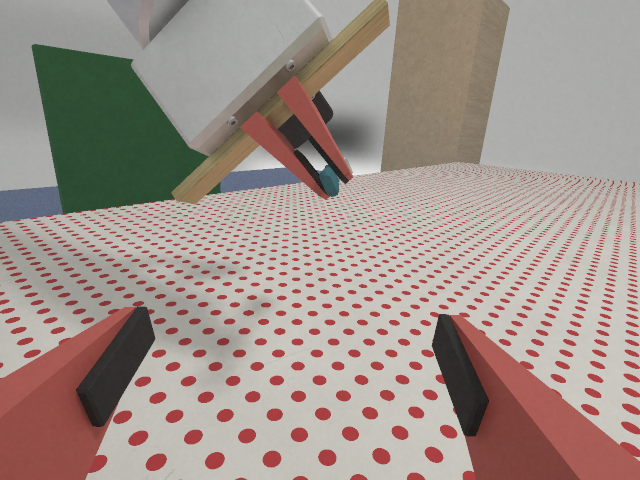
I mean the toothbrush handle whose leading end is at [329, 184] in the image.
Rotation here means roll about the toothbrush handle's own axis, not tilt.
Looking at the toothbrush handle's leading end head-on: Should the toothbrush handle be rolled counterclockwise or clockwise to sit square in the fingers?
Counterclockwise
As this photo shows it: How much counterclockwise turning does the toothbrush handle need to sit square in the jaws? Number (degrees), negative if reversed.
15
